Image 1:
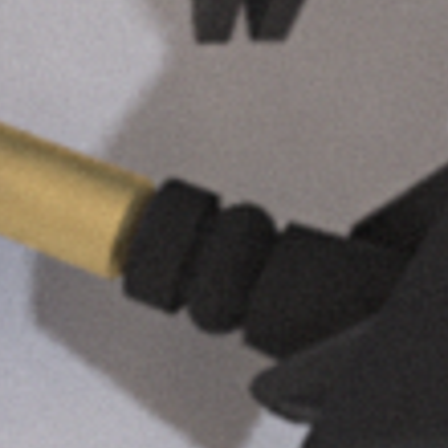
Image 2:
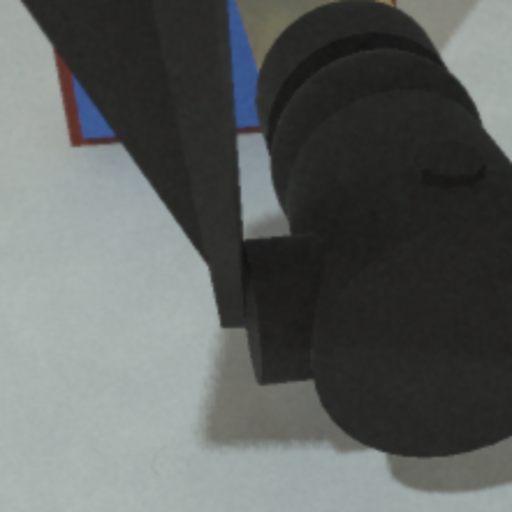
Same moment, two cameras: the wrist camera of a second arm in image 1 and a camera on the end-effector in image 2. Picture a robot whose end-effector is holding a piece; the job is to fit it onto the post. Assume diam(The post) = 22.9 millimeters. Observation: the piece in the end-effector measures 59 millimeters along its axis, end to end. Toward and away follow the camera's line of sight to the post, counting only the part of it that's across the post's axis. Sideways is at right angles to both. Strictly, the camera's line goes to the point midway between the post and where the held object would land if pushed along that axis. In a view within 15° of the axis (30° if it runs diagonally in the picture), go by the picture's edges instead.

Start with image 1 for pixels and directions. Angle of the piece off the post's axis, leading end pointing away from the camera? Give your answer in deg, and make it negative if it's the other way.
0
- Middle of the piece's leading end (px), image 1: (149,237)
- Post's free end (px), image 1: (138,232)
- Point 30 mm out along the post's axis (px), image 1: (270,284)
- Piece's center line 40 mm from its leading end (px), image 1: (327,306)
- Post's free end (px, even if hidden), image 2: (345,85)
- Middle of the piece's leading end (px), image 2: (349,94)
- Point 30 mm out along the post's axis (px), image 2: (393,195)
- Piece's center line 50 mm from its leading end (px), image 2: (440,301)
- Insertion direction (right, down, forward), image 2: [-0.22, -0.73, 0.65]
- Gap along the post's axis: 3 mm
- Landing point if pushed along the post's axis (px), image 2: (345,86)
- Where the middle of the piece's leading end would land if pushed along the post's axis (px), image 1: (138,232)
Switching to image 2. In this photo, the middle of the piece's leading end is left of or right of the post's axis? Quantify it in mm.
0 mm
